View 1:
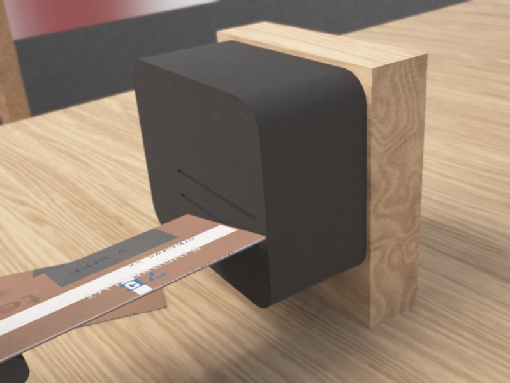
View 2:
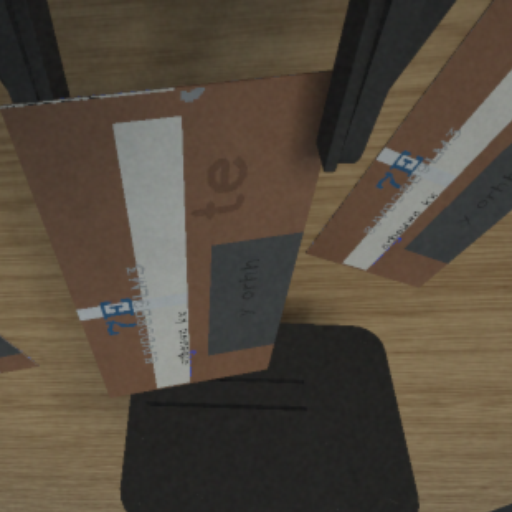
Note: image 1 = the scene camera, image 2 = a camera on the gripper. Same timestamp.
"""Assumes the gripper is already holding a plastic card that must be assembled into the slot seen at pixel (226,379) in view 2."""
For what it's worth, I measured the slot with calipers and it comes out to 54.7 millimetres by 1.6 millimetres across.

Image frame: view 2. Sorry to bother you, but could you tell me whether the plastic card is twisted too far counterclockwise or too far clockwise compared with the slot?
Counterclockwise

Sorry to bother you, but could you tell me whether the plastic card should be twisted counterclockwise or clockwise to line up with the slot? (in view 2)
Clockwise

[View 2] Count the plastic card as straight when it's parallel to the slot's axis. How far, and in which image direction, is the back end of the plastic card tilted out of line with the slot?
2° to the left

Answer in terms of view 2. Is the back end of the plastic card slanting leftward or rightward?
It slants leftward.

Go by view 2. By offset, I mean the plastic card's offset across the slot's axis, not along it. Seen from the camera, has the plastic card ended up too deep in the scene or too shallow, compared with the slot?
Too shallow

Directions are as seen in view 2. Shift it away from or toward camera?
Away

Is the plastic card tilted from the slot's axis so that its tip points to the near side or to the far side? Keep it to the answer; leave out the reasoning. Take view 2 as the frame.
near side

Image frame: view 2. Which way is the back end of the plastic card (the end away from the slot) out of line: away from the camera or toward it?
Away from the camera

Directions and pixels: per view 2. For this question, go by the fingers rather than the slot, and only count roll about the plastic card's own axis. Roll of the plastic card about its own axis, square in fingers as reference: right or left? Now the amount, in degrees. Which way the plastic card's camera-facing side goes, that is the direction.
right, 12 degrees
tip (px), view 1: (223, 225)
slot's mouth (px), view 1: (216, 219)
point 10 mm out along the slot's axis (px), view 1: (192, 227)
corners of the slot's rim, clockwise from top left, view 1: (181, 193), (257, 245), (257, 249), (182, 197)
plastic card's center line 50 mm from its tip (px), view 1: (85, 285)
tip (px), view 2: (190, 382)
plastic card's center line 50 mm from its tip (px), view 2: (186, 268)
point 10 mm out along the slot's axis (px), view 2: (228, 364)
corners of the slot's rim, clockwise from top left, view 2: (150, 374), (301, 379), (302, 383), (150, 378)
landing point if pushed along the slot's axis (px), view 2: (189, 388)
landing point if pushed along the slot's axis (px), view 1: (233, 221)
